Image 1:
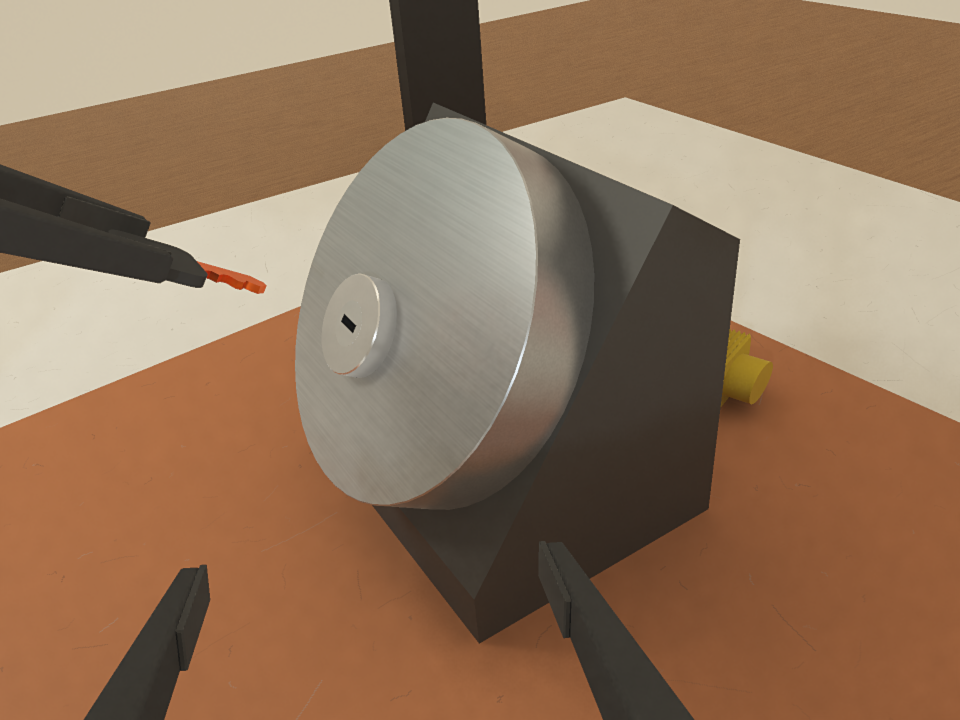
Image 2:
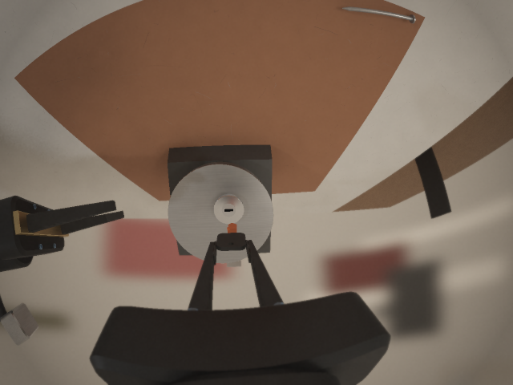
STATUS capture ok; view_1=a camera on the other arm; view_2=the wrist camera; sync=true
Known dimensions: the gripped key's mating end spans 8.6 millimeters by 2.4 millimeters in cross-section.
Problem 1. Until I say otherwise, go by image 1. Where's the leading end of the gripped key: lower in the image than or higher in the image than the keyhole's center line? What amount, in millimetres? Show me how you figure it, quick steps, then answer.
Leading end at (263, 287), keyhole at (348, 323)
Gap along the axis ≈ 28.9 mm
Pushed straight in, it lands at (348, 309)
Its miss has a component of 13.9 px toward the top of the picture
Scale that way ≈ 3.22 px/mm
Offset = 13.9 / 3.22 = 4.3 mm
Final answer: 4.3 mm higher
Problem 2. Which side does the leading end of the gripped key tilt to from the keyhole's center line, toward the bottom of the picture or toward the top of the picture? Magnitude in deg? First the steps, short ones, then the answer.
Leading end at (263, 287)
20 mm back along its center line: (197, 270)
If it were straight, that would be at (196, 270)
The difference has a component of 1.1 px toward the top of the picture
At about 3.68 px/mm, that's 1.1 / 3.68 = 0.3 mm
Its tail end leans asin(0.3 / 20) = 1° that way, so its leading end points toward the bottom of the picture
Final answer: 1 degree down
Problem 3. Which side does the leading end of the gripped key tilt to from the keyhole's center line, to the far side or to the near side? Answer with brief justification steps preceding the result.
If it were straight, the gripped key would be seen about 65° from end-on
It's seen about 63° from end-on
Its tail end leans 65 - 63 = 2° to the near side, so its leading end points to the far side
Final answer: far side
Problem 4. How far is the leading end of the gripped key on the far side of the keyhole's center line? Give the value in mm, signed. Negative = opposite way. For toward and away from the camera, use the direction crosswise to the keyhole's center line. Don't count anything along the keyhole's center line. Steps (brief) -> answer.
Image 1: leading end at (263, 287), keyhole at (348, 323)
Image 2: leading end at (232, 224), keyhole at (228, 210)
Let g be the gap along the axis, d the offset away from image 1's camera, and s the offset downward in image 1
s ≈ -4.3 mm
In image 1 it looks 25.9 mm out along the axis: 0.85 g + 0.52 d + 0.01 s = 25.9
In image 2 it looks 3.8 mm across the axis (right is positive): 0.93 d - 0.37 s = 3.8
Solving: g = 29.1 mm, d = 2.4 mm
Final answer: 2.4
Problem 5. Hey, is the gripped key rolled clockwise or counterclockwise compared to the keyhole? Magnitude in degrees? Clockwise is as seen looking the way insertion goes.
0 degrees
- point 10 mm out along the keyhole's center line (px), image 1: (320, 316)
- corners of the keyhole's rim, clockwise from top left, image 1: (344, 313), (356, 325), (353, 333), (340, 321)
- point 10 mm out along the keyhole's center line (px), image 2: (228, 213)
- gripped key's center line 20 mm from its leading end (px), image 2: (231, 234)
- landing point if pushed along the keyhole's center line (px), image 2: (232, 213)
